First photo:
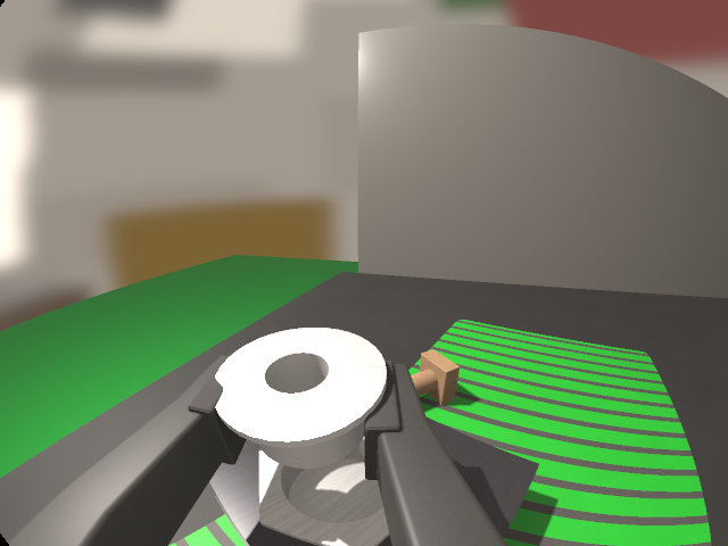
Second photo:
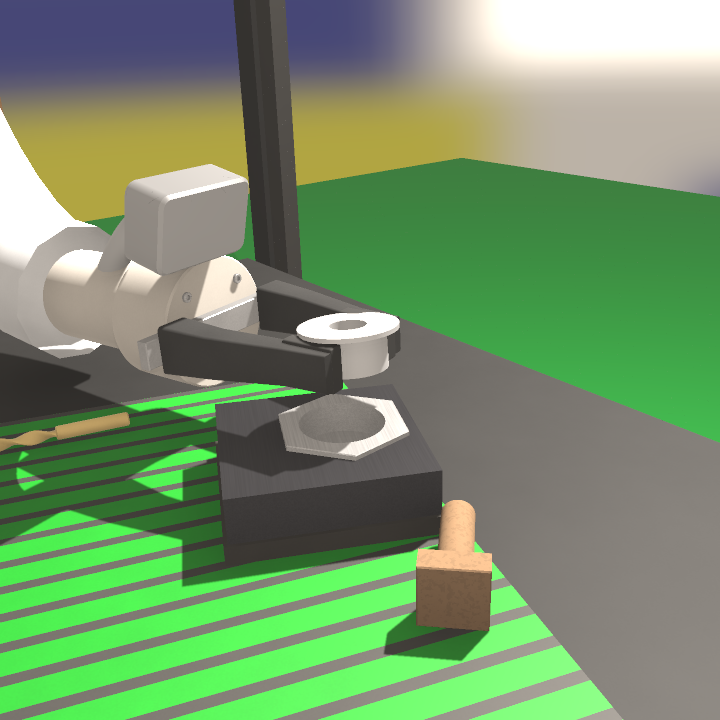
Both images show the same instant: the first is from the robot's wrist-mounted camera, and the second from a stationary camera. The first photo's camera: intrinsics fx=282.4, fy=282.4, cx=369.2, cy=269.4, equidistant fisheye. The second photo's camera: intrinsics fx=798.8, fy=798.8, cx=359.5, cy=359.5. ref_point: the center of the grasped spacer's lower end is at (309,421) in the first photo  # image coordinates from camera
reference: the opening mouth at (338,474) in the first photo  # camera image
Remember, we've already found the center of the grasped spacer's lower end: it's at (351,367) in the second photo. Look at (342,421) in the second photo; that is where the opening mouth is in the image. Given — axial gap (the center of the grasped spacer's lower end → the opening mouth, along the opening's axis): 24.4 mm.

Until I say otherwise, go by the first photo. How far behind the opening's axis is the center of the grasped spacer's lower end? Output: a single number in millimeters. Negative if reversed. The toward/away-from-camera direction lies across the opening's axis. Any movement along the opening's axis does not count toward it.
2.8
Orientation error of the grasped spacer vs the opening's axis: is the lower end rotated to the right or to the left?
Right
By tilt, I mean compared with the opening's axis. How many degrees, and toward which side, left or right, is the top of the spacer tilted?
4 degrees, left
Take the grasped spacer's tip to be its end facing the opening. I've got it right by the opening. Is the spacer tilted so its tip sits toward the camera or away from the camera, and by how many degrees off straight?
Tip away from the camera, 5°
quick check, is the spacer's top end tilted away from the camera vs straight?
no
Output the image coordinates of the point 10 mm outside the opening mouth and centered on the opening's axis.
(336,457)
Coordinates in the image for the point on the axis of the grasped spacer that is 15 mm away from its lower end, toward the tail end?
(299,383)
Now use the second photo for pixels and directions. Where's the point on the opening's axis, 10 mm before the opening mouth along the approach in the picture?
(341,401)
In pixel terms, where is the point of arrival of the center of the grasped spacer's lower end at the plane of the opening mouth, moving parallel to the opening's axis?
(353,416)
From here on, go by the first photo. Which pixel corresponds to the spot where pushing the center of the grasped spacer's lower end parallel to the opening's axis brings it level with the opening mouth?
(318,470)
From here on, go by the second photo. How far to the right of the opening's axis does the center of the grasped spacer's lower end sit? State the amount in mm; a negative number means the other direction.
5.1
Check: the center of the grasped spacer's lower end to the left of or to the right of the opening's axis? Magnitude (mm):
Right, 5.1 mm
